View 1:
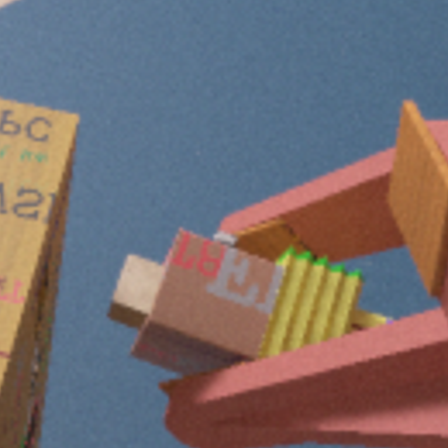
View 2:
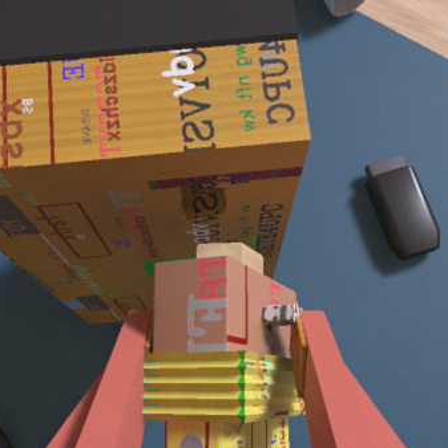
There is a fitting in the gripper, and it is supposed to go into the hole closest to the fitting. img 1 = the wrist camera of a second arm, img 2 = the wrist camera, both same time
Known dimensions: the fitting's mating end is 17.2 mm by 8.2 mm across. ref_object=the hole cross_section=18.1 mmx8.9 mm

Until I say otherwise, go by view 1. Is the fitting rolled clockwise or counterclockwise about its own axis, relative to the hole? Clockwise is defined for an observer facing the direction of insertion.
Counterclockwise
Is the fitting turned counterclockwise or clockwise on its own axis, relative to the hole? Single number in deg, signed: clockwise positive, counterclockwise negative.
-24
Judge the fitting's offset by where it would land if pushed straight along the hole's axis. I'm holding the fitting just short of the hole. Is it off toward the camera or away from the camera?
It's off away from the camera.
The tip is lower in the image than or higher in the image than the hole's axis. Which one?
Higher
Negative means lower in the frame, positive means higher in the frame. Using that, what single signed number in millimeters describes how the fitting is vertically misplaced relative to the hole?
+4.4 mm
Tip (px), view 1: [117, 285]
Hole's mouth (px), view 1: [42, 297]
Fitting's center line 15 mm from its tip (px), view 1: [207, 318]
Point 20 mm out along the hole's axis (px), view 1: [168, 325]
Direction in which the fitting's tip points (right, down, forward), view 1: [-0.94, -0.33, 0.09]
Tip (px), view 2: [234, 251]
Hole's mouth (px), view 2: [203, 203]
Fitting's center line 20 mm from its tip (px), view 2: [234, 349]
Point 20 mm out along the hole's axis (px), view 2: [213, 296]
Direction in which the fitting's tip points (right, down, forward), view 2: [0.00, -0.99, 0.13]
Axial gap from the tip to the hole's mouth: 11.0 mm
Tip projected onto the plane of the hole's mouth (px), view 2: [228, 200]
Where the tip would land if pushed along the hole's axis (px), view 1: [50, 270]
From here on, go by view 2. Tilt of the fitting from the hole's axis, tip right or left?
Right
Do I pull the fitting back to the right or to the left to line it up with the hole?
left
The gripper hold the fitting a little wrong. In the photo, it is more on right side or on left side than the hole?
Right side
